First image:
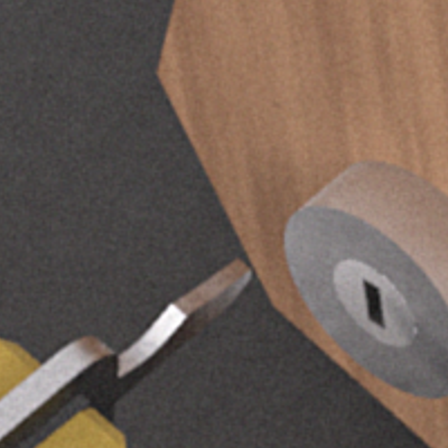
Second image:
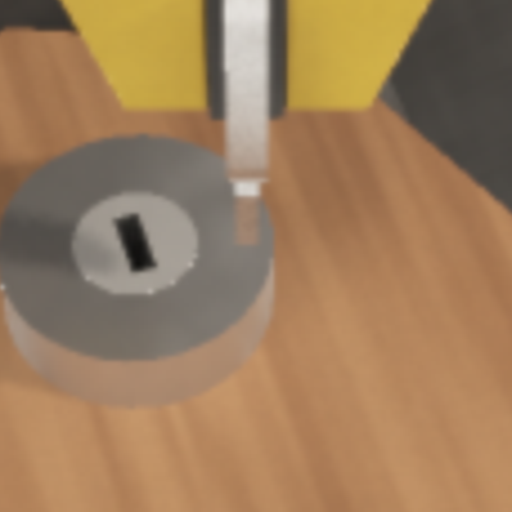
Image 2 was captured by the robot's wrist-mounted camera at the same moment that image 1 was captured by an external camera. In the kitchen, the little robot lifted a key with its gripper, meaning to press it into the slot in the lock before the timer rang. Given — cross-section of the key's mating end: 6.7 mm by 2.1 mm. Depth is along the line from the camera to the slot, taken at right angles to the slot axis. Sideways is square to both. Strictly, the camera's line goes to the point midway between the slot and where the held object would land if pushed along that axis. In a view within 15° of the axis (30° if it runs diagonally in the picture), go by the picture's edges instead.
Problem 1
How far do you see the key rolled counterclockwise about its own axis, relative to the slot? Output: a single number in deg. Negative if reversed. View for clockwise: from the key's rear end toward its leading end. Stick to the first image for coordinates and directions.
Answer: -18
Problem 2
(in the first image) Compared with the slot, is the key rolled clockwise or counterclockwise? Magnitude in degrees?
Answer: clockwise, 18°
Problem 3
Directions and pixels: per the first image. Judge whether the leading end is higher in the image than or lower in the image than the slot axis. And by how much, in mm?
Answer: higher, 13.1 mm
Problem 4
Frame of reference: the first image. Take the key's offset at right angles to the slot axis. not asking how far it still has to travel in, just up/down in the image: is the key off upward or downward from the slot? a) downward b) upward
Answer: b
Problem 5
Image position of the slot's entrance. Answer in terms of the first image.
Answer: [374, 303]
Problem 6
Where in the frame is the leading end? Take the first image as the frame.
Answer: [243, 268]
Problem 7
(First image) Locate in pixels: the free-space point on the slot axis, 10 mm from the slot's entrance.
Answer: [316, 355]
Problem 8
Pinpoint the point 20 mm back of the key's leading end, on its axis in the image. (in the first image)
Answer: [117, 376]
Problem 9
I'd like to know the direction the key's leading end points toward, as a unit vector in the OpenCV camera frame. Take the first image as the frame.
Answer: [0.58, -0.55, 0.60]
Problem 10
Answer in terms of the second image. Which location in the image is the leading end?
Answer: [247, 235]
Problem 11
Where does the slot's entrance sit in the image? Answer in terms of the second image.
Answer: [135, 243]
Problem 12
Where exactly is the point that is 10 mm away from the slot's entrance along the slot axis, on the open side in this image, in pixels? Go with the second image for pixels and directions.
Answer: [129, 185]
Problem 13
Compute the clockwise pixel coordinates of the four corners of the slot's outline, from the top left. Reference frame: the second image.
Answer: [112, 219], [137, 212], [157, 267], [132, 274]
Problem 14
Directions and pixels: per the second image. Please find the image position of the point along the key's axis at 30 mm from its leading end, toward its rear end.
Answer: [246, 27]
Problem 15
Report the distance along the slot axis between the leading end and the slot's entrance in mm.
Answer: 10.9 mm
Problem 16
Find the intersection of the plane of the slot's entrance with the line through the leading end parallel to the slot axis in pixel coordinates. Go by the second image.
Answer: [248, 296]
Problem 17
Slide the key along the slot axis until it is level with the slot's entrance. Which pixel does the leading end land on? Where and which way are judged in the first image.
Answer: [308, 214]
